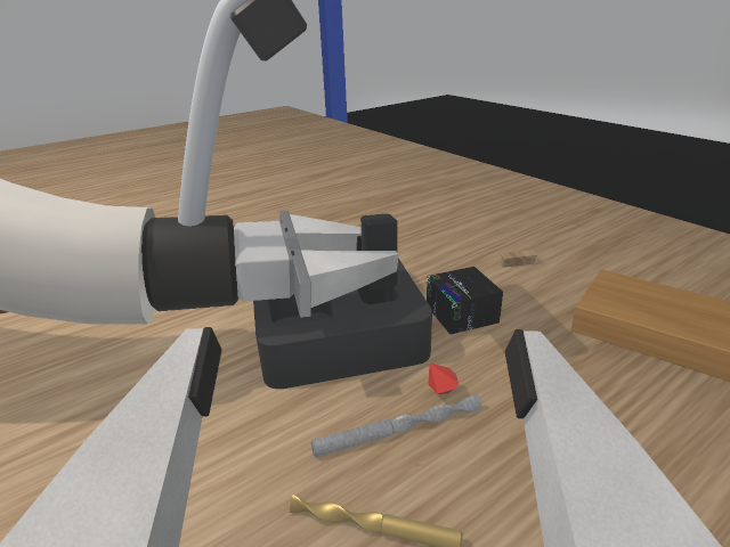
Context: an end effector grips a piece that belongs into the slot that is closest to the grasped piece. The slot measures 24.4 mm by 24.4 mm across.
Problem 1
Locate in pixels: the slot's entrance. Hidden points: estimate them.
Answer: (377, 293)
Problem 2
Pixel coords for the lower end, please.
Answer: (379, 282)
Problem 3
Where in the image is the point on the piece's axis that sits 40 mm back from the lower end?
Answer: (378, 223)
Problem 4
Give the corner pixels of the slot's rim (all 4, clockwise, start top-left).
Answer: (355, 286), (390, 281), (401, 299), (364, 305)
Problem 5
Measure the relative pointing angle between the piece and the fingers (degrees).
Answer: 87°
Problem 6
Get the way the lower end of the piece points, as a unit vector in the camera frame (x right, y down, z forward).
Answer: [0.03, 0.92, 0.39]
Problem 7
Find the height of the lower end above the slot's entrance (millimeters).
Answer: 7.9 mm
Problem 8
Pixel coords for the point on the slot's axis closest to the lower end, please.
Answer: (377, 282)
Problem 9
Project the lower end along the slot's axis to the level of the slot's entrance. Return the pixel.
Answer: (380, 292)
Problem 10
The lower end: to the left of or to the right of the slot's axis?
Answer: Right
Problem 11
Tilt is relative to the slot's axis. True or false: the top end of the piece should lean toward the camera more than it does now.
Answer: True
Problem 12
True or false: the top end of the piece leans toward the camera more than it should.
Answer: False
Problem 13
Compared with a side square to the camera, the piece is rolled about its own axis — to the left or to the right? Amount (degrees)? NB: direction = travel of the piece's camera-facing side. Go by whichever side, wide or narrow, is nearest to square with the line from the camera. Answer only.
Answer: Right, 15°
